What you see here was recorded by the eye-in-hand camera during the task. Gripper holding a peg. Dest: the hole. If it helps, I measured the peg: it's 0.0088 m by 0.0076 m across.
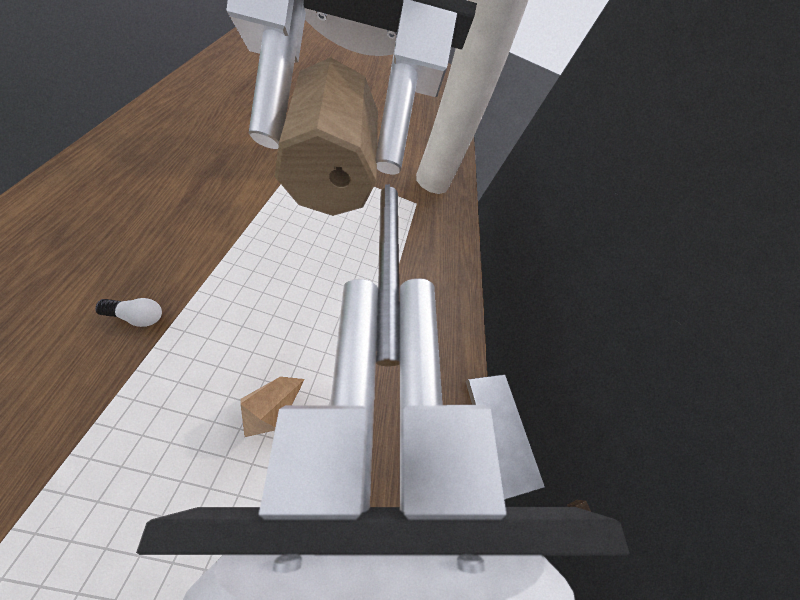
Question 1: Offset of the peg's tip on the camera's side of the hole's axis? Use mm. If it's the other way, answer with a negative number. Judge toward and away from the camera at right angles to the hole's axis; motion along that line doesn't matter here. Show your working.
Tip at [389, 194], hole at [339, 179]
Gap along the axis ≈ 0.2 mm
Pushed straight in, it lands at [389, 193]
Its miss has a component of 9.6 px further from the camera
Scale that way ≈ 1.96 px/mm
Offset = 9.6 / 1.96 = 4.9 mm
Answer: -4.9

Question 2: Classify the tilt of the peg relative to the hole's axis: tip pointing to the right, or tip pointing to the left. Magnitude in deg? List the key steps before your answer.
Tip at [389, 194]
50 mm back along its center line: [388, 294]
If it were straight, that would be at [390, 294]
The difference has a component of 1.5 px to the left
At about 2.86 px/mm, that's 1.5 / 2.86 = 0.5 mm
Its rear end leans asin(0.5 / 50) = 1° that way, so its tip points to the right
Answer: right, 1°

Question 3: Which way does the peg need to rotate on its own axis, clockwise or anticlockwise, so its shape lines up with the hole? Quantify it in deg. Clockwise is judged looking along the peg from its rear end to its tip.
clockwise, 11°
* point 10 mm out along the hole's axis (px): [337, 196]
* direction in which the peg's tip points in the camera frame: [-0.02, -0.88, 0.48]
